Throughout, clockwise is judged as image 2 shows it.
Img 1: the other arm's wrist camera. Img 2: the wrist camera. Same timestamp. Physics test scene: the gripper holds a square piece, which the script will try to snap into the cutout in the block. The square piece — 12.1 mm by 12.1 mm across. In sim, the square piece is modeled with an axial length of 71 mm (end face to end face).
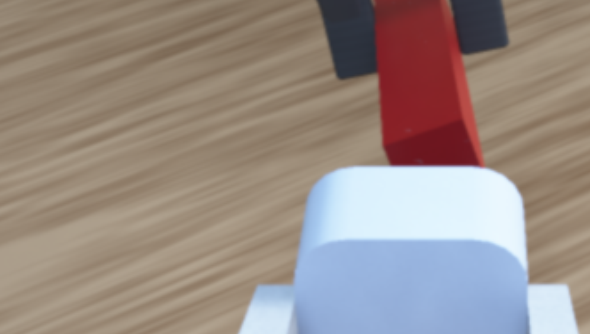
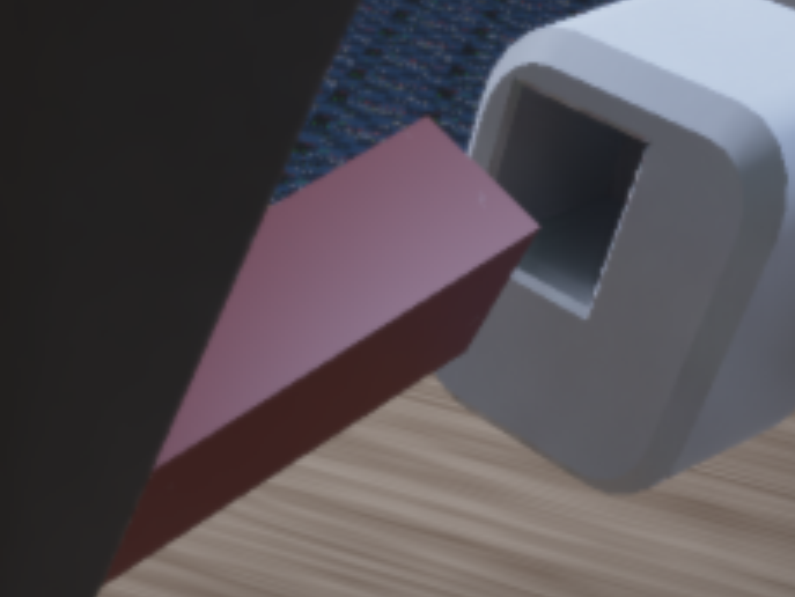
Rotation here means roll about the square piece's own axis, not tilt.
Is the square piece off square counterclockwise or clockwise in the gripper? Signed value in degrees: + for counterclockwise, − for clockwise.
-8
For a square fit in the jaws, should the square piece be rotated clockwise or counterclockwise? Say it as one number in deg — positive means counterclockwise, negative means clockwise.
+8
